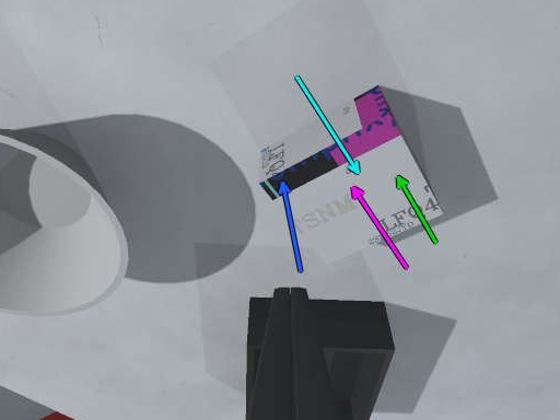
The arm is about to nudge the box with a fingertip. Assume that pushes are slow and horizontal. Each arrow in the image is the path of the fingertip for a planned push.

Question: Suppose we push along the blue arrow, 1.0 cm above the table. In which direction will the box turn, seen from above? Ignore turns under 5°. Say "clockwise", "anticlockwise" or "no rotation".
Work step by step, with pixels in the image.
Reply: The push goes from (300, 270) to (282, 183).
In the image, it goes mostly up.
The center of mass is at (350, 181). Projected to the push's height, it's at (349, 177).
The push's line passes left of the center of mass.
Pushing up, left of the center of mass, turns it clockwise.
Answer: clockwise
